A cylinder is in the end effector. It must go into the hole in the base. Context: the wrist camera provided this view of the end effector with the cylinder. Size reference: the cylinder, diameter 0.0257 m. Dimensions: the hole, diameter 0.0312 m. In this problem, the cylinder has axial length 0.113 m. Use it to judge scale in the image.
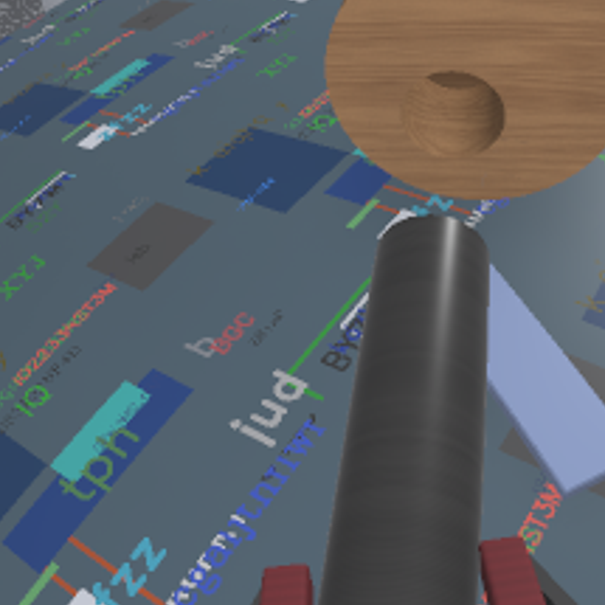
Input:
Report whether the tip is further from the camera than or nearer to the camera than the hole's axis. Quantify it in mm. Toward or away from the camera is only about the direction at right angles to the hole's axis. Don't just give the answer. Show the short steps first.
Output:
Tip at (433, 254), hole at (452, 116)
Gap along the axis ≈ 67.1 mm
Pushed straight in, it lands at (447, 104)
Its miss has a component of 11.6 px nearer to the camera
Scale that way ≈ 2.83 px/mm
Offset = 11.6 / 2.83 = 4.1 mm
=> Nearer, 4.1 mm
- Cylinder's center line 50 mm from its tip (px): (414, 439)
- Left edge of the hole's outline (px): (400, 111)
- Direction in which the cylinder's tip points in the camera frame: [0.10, -0.81, 0.58]
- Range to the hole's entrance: 22.4 cm
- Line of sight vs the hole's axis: 32°
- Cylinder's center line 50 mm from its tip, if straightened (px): (414, 439)
